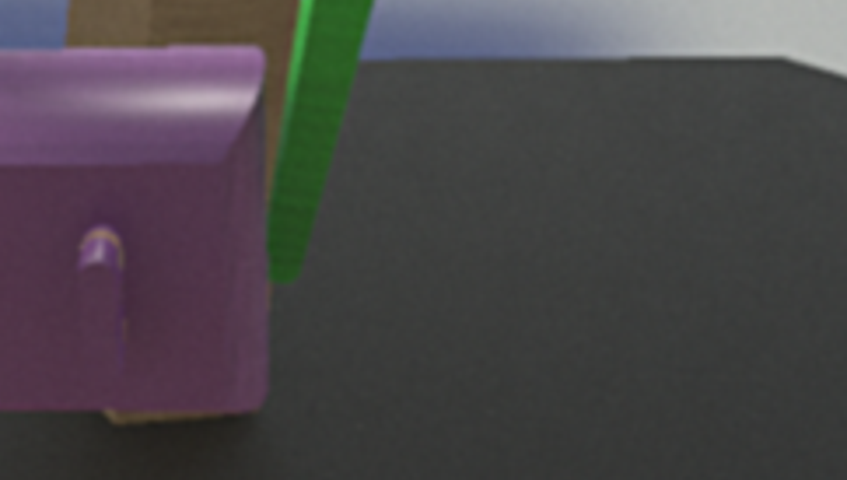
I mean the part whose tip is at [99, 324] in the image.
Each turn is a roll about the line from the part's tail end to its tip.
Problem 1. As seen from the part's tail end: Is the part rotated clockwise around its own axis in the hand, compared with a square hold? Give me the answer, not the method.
yes
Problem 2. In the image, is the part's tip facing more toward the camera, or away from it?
toward
